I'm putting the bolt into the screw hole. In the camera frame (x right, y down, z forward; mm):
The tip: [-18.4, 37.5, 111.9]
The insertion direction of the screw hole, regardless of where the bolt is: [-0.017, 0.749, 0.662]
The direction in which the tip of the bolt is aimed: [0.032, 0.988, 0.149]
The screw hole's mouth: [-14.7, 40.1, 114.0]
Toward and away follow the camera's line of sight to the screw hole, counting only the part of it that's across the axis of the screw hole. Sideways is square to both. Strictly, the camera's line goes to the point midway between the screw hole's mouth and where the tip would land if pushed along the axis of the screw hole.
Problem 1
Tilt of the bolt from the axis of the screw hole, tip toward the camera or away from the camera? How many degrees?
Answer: Toward, 33°

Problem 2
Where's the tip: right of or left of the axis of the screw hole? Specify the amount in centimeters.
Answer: Left, 0.4 cm

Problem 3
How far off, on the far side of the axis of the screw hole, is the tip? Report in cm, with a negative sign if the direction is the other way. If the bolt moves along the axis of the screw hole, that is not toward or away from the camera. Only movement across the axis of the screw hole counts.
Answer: 0.1
